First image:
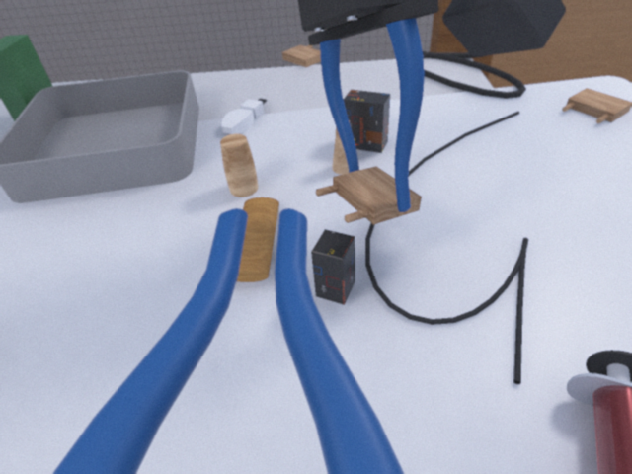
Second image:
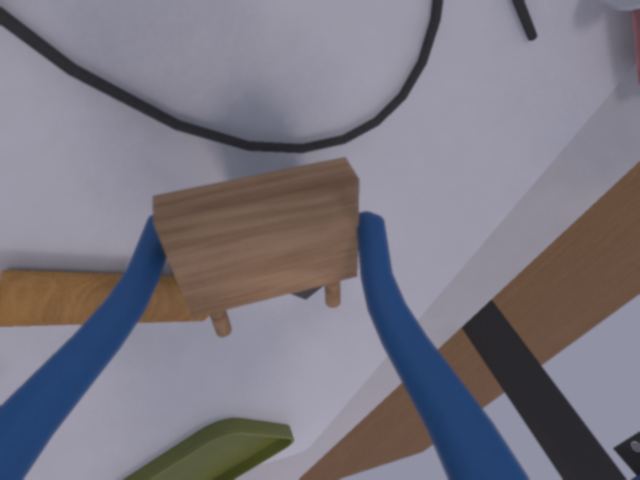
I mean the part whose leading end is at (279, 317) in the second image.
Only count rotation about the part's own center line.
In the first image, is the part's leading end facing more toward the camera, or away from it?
Toward

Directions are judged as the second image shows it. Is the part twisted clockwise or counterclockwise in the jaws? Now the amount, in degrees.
Counterclockwise, 16°

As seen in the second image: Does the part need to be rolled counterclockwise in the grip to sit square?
No

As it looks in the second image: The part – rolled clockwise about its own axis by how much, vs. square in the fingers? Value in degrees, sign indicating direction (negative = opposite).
-16

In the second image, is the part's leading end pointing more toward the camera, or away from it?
Away
